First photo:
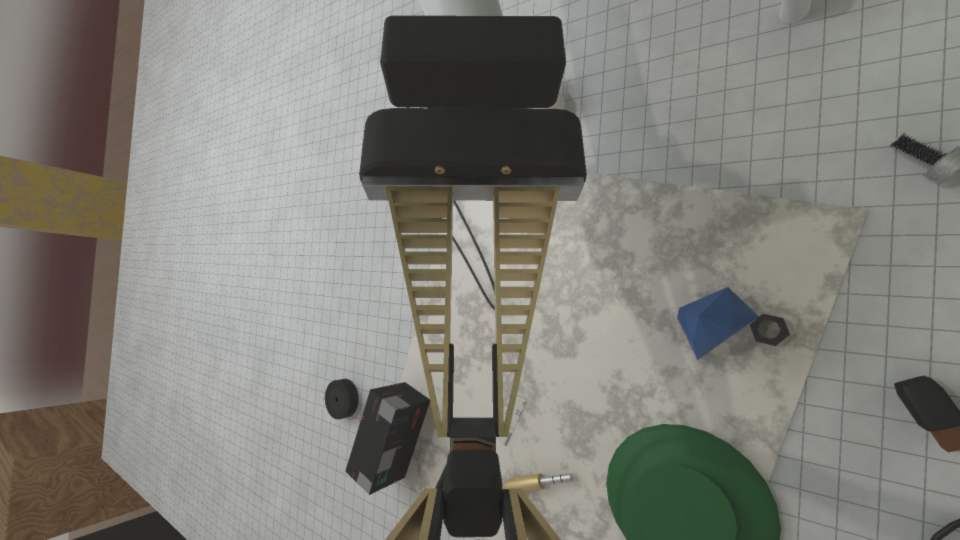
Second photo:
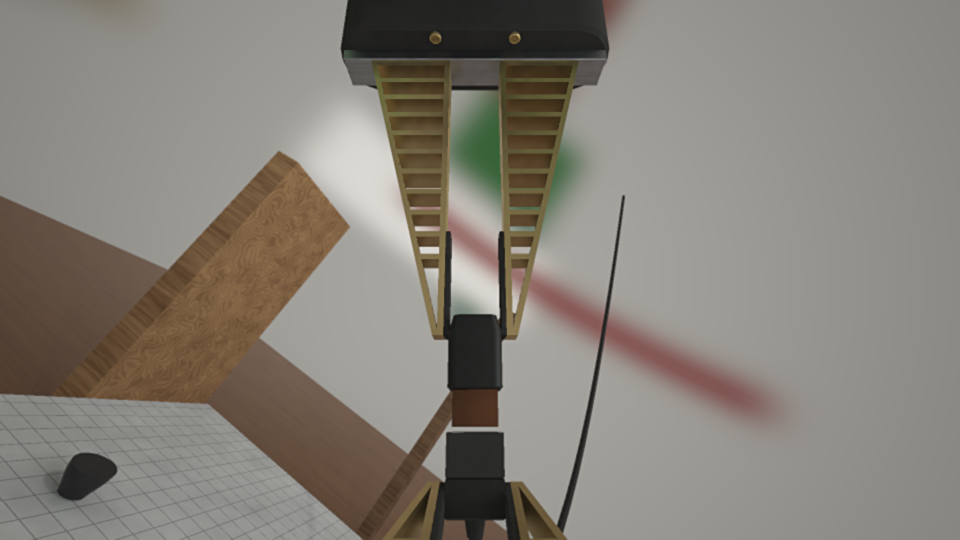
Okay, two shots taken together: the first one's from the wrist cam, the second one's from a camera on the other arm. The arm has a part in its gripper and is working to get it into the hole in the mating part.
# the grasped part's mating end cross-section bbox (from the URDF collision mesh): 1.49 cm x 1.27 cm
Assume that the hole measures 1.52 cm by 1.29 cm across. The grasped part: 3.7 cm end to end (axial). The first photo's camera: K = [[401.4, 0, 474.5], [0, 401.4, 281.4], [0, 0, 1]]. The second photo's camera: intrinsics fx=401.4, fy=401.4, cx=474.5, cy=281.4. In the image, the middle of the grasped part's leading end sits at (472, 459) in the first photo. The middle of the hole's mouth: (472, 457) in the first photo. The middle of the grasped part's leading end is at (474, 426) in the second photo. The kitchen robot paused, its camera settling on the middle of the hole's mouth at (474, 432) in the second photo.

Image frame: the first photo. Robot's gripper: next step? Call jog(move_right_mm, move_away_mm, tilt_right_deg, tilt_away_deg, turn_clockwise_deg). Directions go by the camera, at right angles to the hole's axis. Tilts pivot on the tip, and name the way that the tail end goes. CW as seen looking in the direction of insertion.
jog(0.0, 0.0, 0, 0, 0)
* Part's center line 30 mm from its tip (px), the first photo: (472, 500)
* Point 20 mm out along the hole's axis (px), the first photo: (472, 482)
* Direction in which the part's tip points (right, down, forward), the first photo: [0.00, 0.01, 1.00]
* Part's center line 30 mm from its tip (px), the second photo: (474, 337)
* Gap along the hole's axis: 1.6 mm
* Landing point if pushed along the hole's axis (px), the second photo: (474, 432)
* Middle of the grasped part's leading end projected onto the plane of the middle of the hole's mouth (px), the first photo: (472, 457)
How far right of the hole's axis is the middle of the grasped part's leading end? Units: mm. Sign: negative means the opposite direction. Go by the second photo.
0.0
